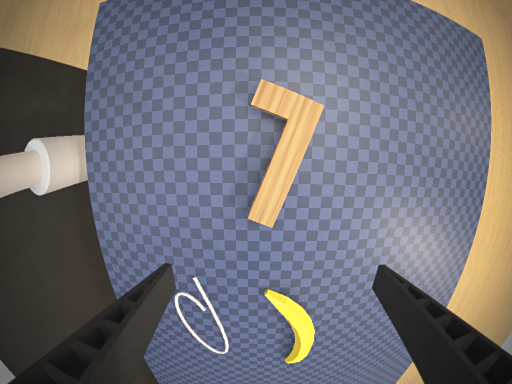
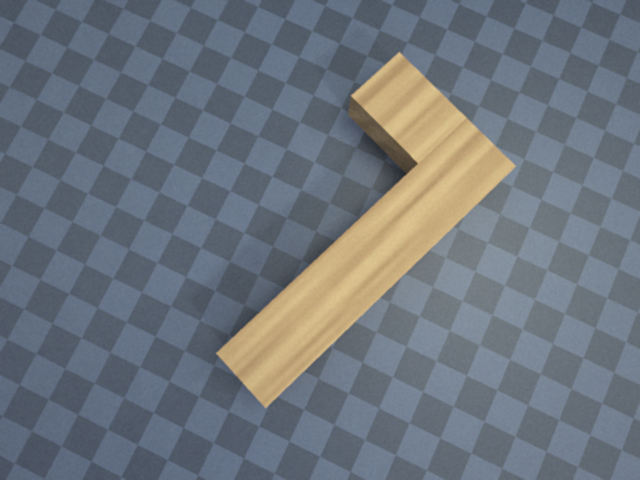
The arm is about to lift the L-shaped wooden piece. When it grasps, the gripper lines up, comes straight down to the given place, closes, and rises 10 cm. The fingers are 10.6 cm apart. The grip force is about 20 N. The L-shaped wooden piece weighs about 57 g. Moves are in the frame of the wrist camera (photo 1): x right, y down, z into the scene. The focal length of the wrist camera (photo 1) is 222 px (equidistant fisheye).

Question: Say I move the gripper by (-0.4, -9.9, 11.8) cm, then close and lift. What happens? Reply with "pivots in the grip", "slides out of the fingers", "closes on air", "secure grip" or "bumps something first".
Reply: secure grip

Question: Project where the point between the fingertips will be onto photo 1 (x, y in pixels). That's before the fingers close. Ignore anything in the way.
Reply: (262, 137)
